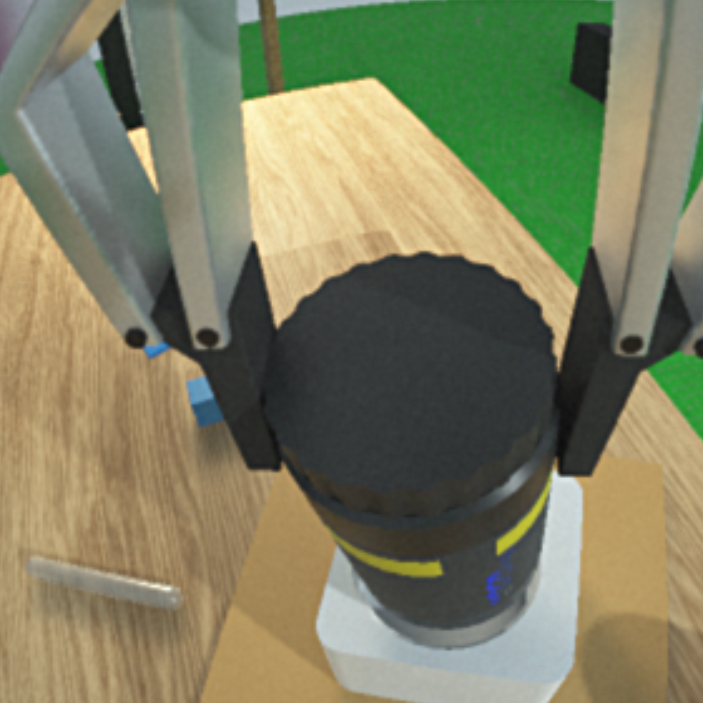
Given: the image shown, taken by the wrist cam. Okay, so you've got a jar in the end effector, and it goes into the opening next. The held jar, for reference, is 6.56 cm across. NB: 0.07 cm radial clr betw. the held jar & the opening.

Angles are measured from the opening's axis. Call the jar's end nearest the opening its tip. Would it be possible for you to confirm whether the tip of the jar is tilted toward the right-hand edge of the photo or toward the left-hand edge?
It is tilted toward the right-hand edge.
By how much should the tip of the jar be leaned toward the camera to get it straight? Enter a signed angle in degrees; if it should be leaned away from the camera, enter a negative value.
9°
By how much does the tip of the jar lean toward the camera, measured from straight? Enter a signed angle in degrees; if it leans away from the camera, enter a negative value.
-9°
